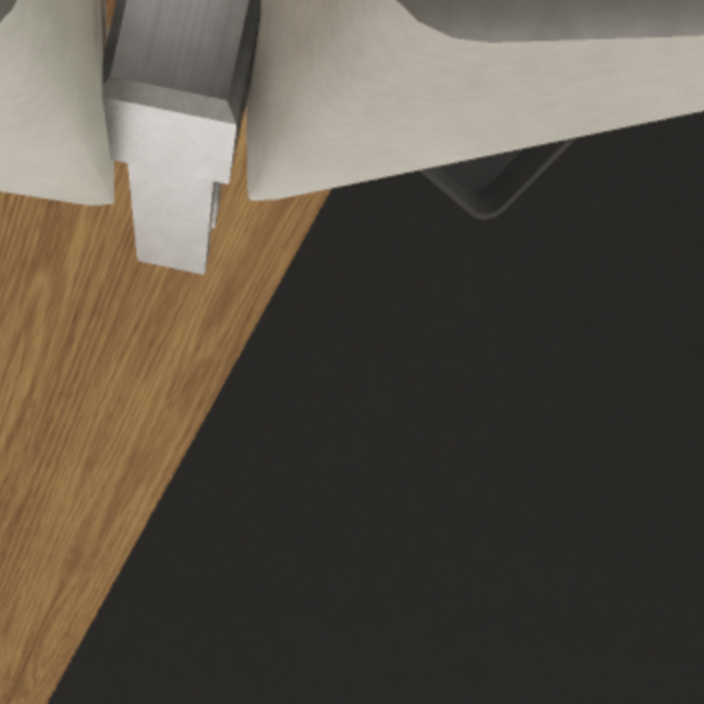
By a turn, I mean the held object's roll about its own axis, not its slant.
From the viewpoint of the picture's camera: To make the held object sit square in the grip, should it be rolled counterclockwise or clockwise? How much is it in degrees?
13° counterclockwise
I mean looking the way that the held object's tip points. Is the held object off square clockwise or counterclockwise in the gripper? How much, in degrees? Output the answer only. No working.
13° clockwise
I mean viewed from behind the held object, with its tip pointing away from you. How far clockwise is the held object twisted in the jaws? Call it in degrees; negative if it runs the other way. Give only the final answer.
13
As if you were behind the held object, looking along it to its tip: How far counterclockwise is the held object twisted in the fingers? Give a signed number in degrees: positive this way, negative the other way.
-13
